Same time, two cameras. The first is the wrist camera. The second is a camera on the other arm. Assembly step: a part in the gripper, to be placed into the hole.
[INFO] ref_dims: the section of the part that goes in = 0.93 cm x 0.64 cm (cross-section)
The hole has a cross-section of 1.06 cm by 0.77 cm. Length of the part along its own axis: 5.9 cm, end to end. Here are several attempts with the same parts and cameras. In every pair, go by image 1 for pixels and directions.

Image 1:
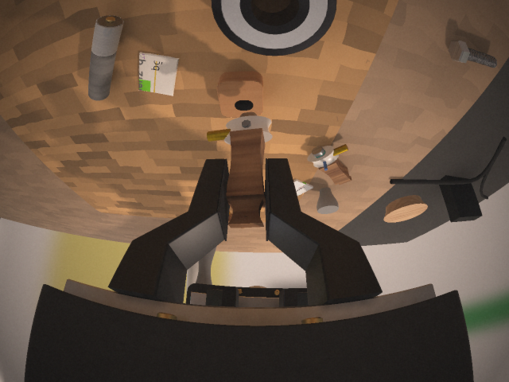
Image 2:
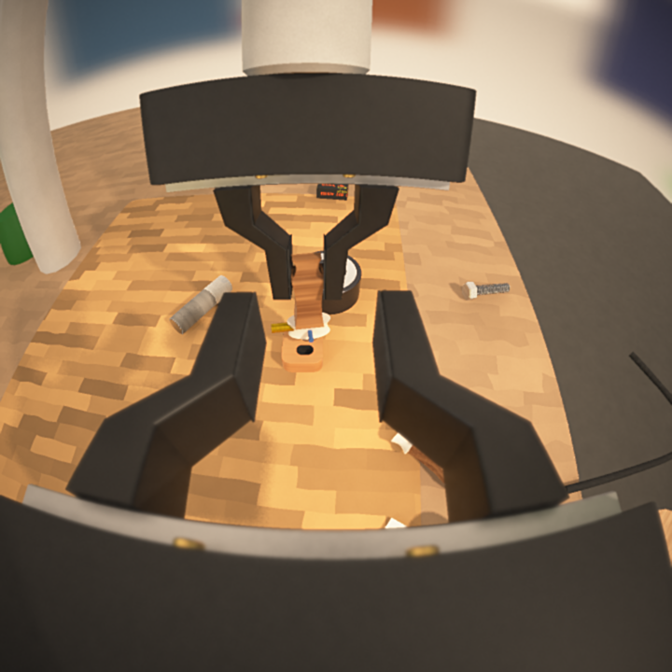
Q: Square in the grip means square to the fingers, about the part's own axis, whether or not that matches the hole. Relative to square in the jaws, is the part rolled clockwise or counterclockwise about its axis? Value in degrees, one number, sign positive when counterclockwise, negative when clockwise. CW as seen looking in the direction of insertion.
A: +7

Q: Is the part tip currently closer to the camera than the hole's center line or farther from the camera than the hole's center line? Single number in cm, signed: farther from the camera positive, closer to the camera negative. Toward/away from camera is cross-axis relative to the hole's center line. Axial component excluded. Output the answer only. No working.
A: -0.14
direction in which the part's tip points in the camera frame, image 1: [0.00, -0.89, 0.46]

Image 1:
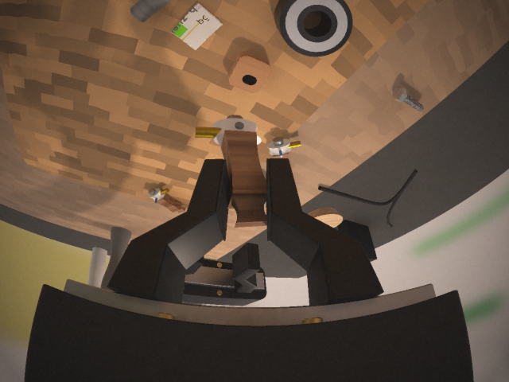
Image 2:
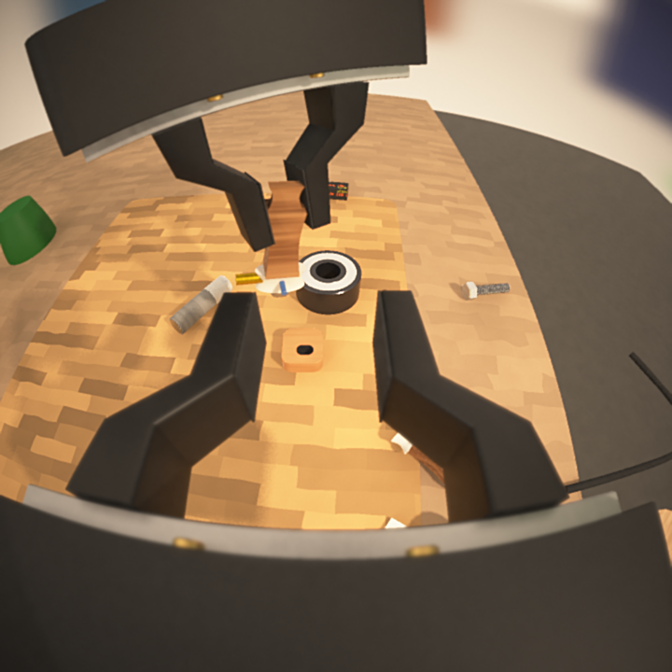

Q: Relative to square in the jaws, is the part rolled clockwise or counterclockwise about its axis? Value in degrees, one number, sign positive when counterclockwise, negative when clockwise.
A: -16

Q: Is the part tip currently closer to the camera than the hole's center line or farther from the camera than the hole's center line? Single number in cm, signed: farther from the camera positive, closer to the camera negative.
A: -0.31
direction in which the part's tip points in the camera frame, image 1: [-0.16, -0.86, 0.49]
